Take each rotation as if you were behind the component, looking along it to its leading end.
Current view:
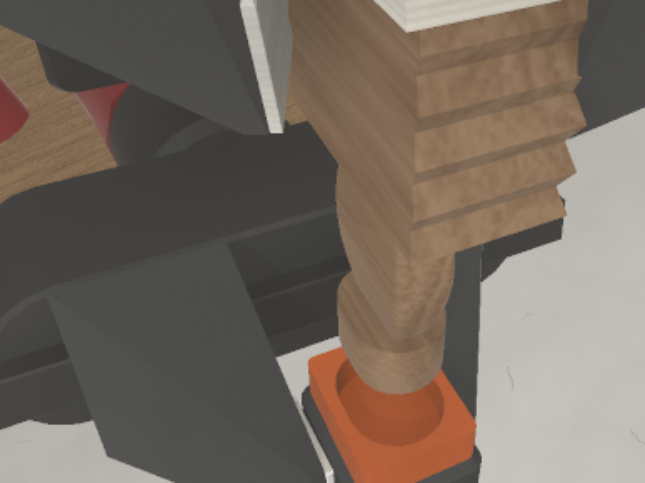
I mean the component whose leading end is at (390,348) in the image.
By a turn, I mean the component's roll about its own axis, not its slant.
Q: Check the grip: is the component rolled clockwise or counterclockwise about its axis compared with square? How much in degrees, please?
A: counterclockwise, 27°

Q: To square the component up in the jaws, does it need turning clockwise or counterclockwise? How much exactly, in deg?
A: clockwise, 27°
